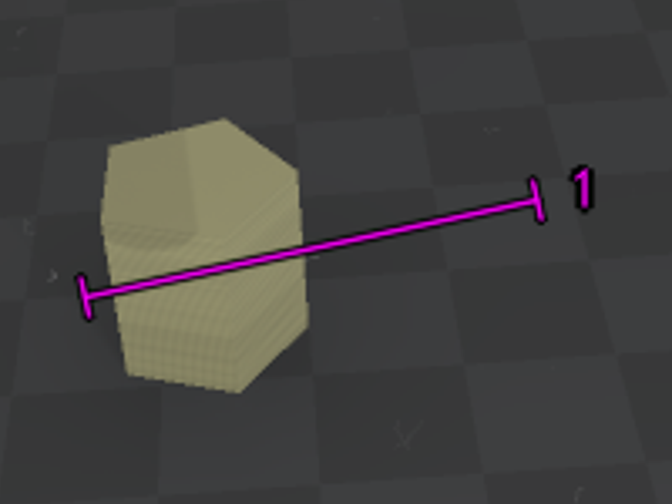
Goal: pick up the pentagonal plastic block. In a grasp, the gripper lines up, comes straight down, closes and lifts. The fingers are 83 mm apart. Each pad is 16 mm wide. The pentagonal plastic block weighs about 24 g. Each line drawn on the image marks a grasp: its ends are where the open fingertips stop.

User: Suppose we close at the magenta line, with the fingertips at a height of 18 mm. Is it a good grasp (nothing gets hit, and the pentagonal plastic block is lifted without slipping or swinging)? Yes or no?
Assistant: Yes
